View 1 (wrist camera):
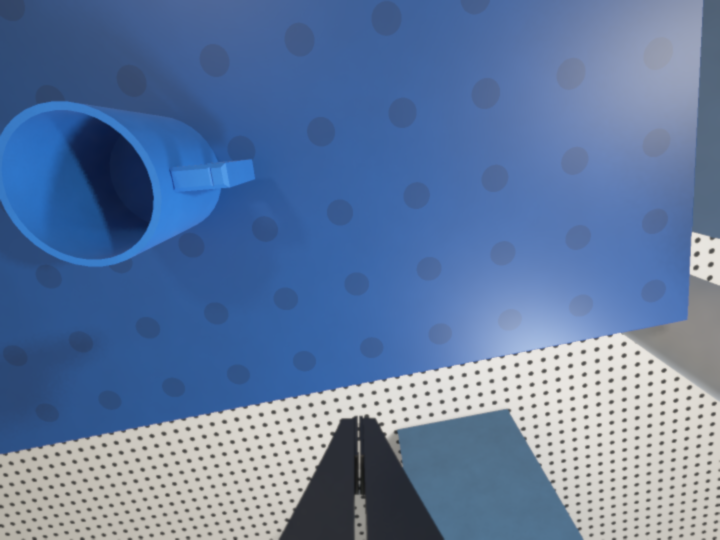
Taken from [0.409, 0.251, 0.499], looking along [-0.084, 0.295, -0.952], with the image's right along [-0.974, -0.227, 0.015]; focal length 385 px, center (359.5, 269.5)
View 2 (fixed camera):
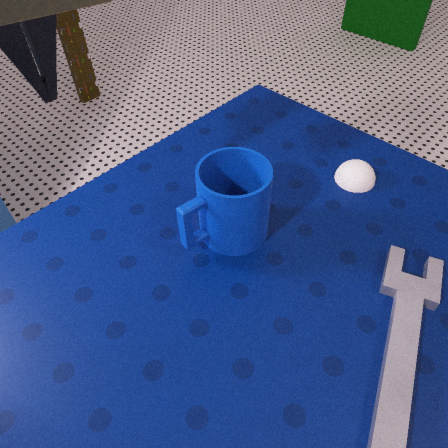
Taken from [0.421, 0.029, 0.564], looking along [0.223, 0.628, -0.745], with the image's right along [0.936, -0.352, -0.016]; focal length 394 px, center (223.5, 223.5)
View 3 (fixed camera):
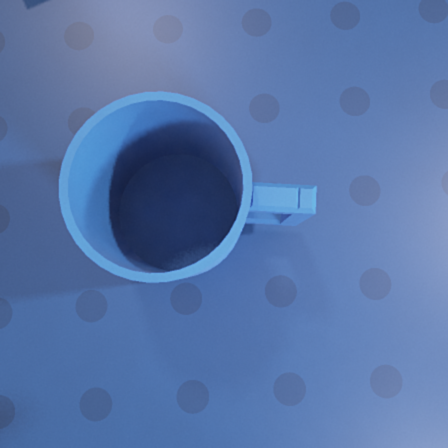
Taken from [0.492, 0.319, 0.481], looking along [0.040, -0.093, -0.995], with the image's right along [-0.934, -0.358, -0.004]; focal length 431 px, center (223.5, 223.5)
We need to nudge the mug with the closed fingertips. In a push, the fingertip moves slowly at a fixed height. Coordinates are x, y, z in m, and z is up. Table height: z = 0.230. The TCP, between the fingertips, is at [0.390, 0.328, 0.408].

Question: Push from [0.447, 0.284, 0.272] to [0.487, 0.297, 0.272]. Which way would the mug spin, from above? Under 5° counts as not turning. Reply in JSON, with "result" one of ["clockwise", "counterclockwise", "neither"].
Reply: {"result": "neither"}
